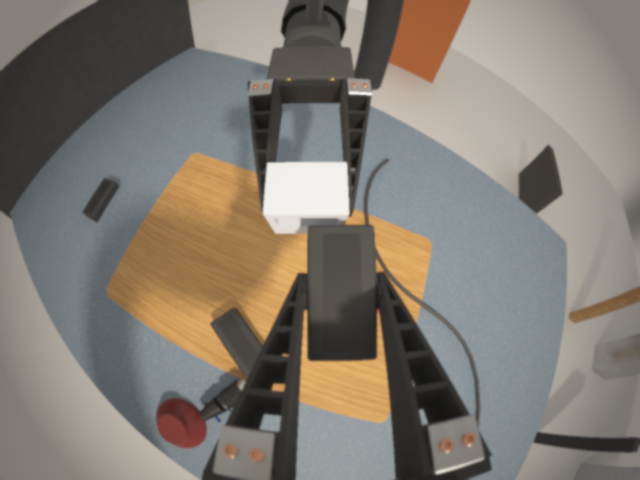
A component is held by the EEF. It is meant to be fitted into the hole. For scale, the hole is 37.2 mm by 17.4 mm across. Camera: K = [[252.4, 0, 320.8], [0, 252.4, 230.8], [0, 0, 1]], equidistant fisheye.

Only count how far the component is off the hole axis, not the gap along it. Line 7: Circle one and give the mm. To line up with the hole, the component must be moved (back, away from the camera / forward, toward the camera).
Back, away from the camera, 3.4 mm

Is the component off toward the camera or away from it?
toward

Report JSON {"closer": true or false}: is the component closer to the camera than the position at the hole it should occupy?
{"closer": true}

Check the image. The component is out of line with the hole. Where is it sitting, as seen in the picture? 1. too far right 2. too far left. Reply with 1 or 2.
1

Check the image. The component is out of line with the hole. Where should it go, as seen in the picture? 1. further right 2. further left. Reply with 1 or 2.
2

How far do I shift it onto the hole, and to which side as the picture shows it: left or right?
19.0 mm to the left
